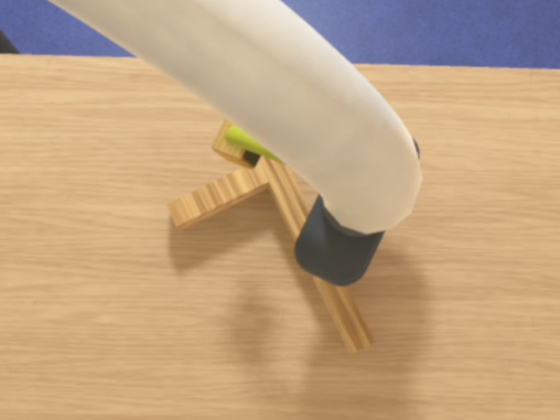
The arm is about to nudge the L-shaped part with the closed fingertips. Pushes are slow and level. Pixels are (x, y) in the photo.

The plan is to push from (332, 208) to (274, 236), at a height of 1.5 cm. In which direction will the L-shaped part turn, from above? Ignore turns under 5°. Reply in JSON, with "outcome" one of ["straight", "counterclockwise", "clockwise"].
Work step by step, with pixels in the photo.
In the photo, it goes mostly left.
The center of mass is at (283, 233).
The push's line passes through the center of mass.
Pushing left, through the center of mass, slides it with almost no turn.
Answer: {"outcome": "straight"}
